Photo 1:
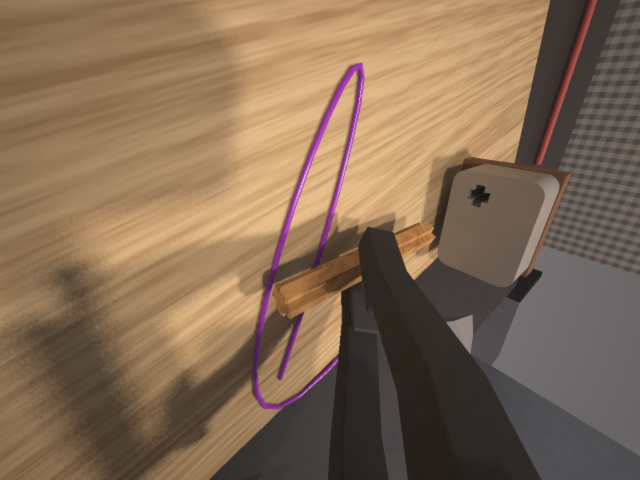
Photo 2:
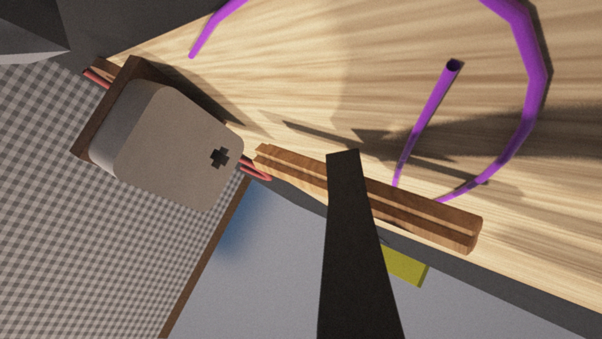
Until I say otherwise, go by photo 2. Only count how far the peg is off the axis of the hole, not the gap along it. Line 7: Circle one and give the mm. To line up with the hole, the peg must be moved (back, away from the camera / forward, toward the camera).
Back, away from the camera, 12.6 mm
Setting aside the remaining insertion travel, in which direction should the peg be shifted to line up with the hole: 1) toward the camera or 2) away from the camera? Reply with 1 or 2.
2
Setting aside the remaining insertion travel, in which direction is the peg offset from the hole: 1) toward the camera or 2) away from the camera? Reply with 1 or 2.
1
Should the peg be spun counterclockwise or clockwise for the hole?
Counterclockwise
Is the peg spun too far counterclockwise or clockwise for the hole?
Clockwise
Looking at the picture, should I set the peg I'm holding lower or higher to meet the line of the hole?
lower
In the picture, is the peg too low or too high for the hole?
It's too high in the picture.
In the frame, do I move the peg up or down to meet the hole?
down
